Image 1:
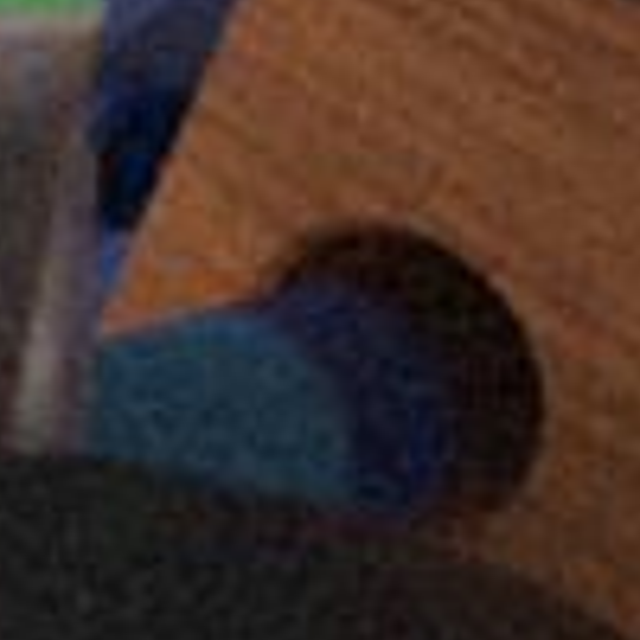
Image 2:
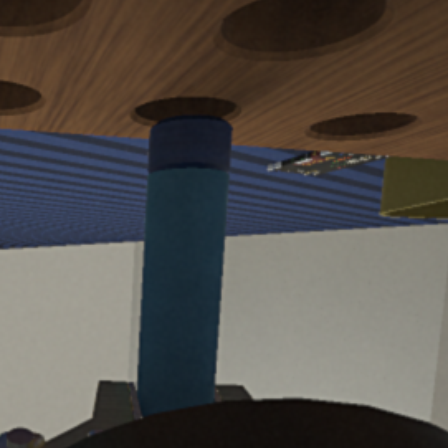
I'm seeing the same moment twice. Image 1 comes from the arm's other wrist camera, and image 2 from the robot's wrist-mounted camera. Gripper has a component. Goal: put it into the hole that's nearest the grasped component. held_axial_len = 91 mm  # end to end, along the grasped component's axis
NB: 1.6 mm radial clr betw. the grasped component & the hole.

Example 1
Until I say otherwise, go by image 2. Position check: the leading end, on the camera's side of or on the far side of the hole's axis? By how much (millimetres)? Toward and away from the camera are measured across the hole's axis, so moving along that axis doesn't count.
Far side, 0.5 mm
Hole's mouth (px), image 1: x=381, y=379
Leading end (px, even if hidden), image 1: x=349, y=402
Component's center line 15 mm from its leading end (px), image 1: x=153, y=454
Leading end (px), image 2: x=190, y=124
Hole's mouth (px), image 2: x=184, y=114
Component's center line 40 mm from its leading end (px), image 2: x=177, y=341
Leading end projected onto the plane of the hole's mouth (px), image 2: x=191, y=114
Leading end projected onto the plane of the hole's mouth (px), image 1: x=371, y=396
